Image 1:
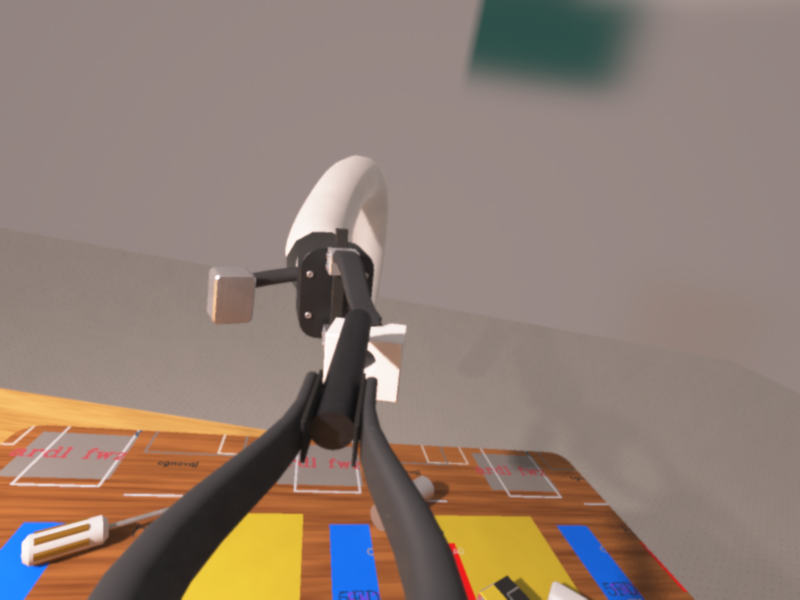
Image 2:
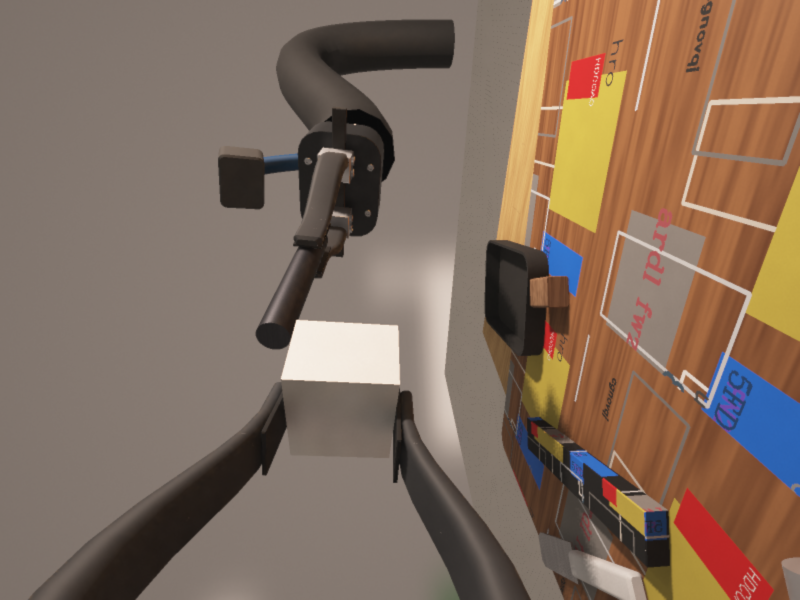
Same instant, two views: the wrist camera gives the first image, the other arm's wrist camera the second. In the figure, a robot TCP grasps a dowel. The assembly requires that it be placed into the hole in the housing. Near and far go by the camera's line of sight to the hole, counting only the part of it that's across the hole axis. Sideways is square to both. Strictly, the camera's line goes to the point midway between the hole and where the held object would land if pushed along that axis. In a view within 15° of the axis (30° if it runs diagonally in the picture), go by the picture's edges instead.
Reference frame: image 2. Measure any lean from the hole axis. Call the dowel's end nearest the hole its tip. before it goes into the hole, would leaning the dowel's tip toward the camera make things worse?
yes
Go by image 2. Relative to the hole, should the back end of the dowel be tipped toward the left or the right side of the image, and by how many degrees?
Toward the left side, 3.9 degrees
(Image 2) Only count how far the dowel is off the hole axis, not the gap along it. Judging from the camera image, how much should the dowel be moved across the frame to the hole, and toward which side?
25.0 mm toward the right
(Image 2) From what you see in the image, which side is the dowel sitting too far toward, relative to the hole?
The left
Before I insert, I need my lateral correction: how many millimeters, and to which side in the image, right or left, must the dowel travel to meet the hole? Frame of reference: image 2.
25.0 mm, right
